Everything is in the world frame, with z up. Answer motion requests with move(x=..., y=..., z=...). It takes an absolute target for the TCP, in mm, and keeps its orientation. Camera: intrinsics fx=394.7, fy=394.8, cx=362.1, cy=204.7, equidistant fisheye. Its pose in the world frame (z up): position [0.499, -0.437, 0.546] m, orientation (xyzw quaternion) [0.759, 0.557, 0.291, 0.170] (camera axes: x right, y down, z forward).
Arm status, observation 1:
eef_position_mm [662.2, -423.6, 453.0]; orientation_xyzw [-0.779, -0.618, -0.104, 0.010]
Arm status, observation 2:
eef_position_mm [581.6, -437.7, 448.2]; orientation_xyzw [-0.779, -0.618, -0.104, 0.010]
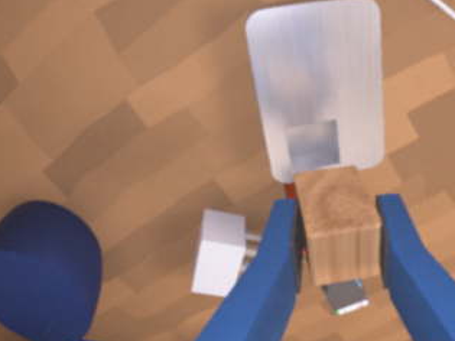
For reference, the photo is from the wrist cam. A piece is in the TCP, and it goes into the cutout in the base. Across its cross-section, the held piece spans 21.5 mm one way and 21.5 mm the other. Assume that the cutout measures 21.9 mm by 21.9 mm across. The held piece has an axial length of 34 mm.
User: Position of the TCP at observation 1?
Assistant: [662.2, -423.6, 453.0]

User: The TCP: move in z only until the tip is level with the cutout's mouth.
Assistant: move(x=581.6, y=-437.7, z=411.4)

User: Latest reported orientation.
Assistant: [-0.779, -0.618, -0.104, 0.010]
